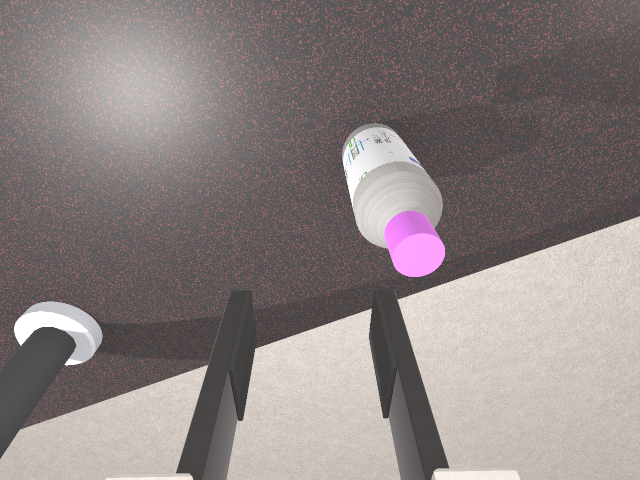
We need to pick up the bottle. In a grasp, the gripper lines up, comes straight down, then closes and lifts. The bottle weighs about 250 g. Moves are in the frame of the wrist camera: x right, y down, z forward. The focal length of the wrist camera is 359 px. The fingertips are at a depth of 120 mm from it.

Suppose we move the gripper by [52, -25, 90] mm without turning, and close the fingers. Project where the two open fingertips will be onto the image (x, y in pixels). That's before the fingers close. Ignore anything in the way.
[370, 239] and [437, 239]

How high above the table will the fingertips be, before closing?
150 mm

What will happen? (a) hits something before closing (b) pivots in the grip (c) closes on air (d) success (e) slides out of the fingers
d

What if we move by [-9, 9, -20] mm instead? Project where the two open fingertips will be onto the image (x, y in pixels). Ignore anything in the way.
[209, 361] and [349, 359]

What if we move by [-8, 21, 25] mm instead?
[245, 354] and [341, 353]
